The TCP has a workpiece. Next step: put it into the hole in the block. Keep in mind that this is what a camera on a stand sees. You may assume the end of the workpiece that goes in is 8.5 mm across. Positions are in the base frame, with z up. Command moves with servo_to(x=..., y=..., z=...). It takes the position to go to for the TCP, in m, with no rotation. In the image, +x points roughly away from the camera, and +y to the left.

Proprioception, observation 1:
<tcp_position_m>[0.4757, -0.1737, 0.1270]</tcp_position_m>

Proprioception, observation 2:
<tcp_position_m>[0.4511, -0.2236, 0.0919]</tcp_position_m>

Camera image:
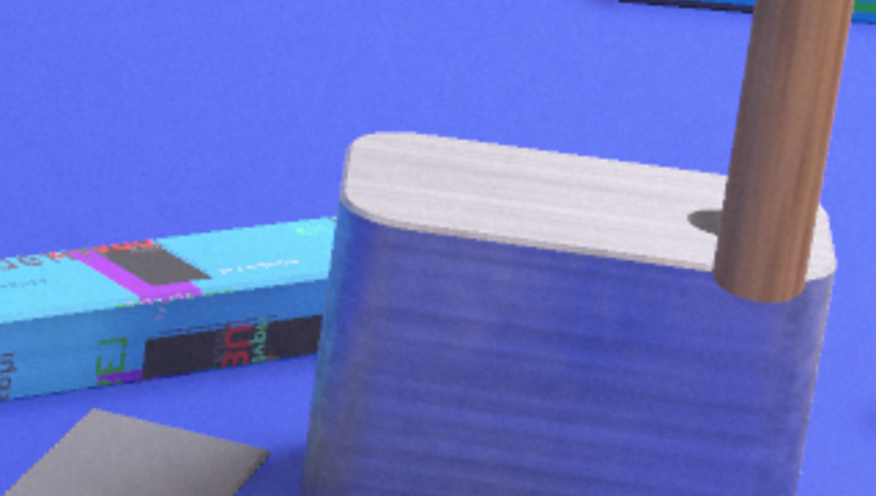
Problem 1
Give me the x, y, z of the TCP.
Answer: [0.4511, -0.2236, 0.0919]
